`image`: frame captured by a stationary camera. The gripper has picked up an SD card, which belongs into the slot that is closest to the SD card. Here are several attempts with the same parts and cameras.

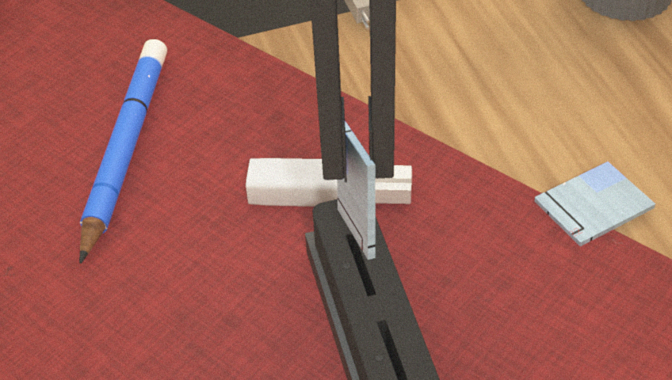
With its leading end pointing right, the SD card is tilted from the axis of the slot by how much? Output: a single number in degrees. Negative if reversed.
-0.9

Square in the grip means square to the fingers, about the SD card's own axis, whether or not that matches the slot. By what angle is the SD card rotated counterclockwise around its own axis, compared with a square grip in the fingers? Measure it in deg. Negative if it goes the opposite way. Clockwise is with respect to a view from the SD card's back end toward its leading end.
20.0

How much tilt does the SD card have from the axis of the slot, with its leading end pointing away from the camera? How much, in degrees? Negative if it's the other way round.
-8.9

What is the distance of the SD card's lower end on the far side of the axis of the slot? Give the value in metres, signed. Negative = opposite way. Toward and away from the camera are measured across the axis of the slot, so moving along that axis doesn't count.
-0.0016

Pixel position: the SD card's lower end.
(355, 233)

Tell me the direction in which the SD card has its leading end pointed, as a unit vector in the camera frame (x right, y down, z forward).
[0.03, 0.79, 0.61]

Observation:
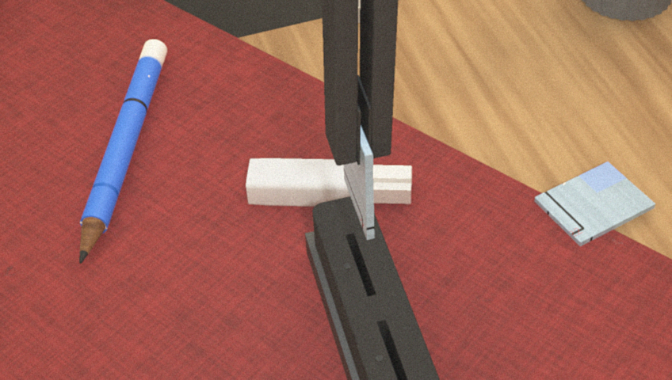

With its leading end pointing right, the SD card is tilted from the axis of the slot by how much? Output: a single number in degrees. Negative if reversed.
0.0

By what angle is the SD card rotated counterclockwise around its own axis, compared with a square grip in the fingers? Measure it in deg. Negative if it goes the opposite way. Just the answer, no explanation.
0.0

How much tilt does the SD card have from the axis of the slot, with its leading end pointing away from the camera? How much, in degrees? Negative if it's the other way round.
0.0

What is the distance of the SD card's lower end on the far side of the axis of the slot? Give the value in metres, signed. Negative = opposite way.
0.0000

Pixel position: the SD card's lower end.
(358, 208)

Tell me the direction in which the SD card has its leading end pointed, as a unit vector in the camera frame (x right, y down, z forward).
[0.04, 0.69, 0.72]

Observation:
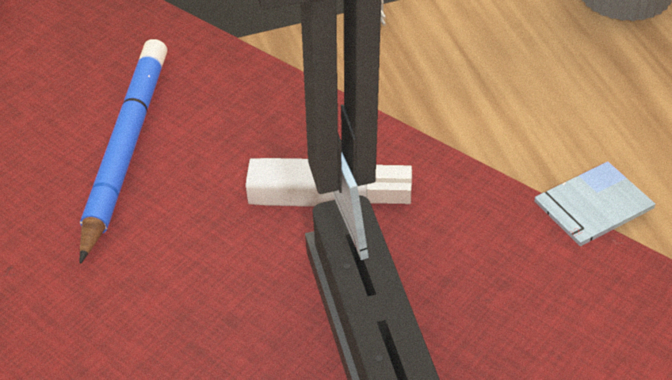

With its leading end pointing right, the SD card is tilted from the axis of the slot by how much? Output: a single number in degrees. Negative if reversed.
4.5

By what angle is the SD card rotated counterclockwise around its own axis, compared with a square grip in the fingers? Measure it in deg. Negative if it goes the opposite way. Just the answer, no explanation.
3.7

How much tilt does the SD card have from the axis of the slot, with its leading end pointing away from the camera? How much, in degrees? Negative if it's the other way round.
4.9

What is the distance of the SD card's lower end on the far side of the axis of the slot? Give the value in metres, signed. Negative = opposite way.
-0.0006

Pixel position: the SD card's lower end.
(350, 227)

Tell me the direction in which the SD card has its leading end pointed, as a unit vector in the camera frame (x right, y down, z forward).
[0.12, 0.62, 0.77]

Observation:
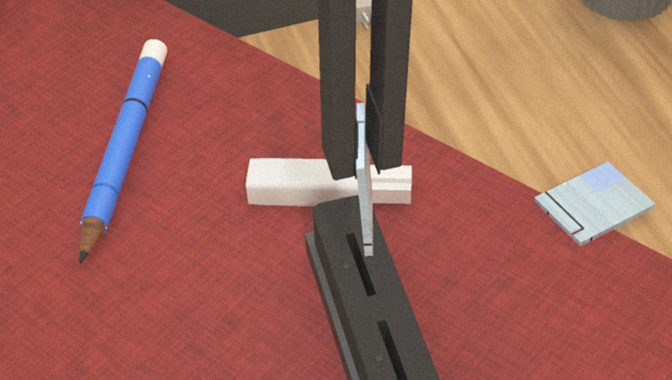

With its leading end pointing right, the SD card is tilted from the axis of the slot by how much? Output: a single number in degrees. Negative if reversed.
2.7

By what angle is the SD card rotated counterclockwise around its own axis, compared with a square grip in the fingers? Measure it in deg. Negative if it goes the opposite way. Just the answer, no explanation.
-15.6

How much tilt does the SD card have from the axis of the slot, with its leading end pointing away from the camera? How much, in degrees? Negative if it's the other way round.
-0.8

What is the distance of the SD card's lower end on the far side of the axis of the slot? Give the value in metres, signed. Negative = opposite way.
-0.0102

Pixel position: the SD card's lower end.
(368, 222)

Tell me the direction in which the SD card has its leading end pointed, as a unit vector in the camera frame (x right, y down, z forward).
[0.09, 0.70, 0.71]

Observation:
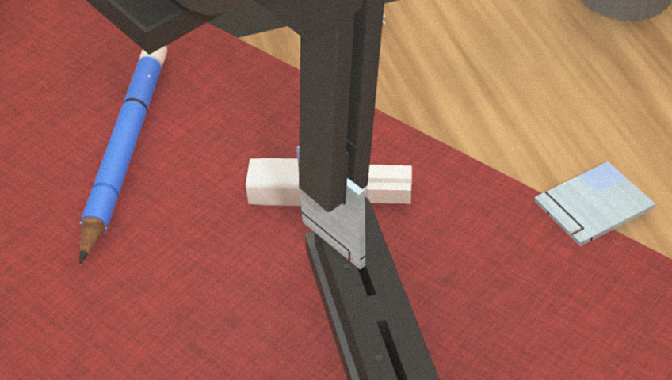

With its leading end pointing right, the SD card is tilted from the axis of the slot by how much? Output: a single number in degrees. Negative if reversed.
-0.4

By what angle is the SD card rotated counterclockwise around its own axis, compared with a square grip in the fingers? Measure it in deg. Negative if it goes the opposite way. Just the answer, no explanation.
0.0

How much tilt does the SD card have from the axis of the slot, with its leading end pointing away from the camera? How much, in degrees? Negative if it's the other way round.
2.8

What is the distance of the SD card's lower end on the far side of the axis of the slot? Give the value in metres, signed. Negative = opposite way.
-0.0020

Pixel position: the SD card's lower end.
(333, 243)

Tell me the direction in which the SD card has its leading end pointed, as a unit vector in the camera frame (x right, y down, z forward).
[0.04, 0.65, 0.75]
